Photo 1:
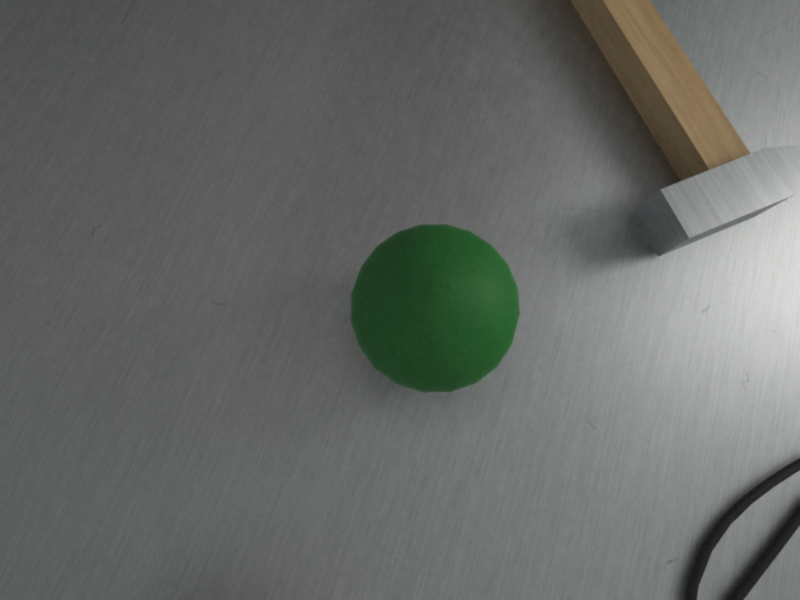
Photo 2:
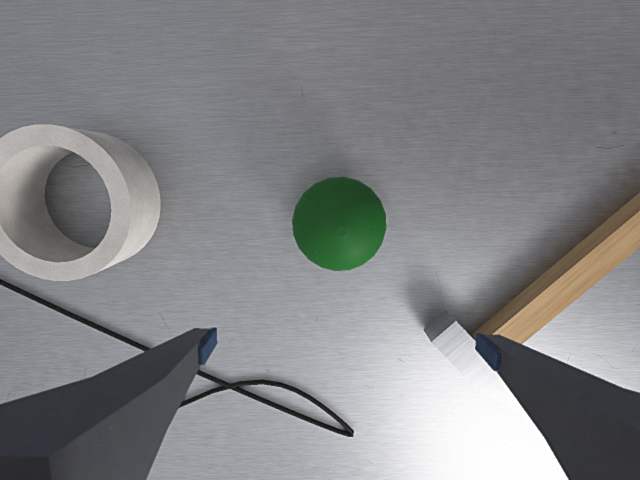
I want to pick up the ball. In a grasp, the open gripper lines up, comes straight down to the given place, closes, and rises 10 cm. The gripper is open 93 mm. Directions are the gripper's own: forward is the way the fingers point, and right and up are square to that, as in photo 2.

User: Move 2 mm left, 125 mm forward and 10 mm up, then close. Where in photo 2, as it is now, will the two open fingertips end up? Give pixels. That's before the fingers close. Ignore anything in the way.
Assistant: (262, 245) and (401, 247)

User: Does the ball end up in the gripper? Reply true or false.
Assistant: false

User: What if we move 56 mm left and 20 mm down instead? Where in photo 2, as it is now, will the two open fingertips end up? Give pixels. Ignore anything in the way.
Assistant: (66, 383) and (318, 388)

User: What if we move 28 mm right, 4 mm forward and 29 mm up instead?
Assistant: (297, 256) and (557, 262)

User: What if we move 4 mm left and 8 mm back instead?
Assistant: (198, 344) and (471, 350)

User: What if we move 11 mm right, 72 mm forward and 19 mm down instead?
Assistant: (272, 314) and (442, 317)
